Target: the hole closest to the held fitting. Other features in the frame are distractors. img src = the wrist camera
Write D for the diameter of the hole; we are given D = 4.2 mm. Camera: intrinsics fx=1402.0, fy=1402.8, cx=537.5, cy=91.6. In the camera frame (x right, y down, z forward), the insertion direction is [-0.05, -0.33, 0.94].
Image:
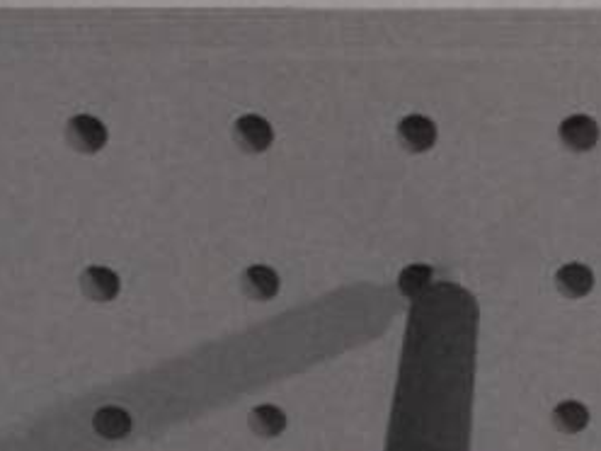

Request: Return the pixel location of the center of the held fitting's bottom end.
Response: [448, 280]
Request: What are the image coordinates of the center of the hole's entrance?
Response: [418, 281]
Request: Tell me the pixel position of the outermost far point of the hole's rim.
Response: [417, 300]
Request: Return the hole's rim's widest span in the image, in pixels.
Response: 41
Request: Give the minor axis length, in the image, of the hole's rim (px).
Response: 37
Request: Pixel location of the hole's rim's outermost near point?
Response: [418, 263]
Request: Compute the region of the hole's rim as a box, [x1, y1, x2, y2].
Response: [397, 263, 438, 300]
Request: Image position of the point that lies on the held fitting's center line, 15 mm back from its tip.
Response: [439, 352]
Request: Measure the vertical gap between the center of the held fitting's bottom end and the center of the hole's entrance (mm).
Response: 1.4
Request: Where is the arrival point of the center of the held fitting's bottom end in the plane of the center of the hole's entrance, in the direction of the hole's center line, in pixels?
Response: [448, 274]
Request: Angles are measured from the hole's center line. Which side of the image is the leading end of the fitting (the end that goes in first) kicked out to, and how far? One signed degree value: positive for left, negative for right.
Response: -2.6°
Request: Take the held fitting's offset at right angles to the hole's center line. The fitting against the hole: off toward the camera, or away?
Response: toward the camera
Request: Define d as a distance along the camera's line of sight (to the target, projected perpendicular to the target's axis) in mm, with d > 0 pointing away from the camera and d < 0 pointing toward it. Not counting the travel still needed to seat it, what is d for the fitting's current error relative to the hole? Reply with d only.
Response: -0.9
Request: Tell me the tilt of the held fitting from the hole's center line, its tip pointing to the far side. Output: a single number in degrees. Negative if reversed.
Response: +1.0
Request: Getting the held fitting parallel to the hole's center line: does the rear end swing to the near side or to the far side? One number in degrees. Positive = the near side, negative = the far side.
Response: -1.0
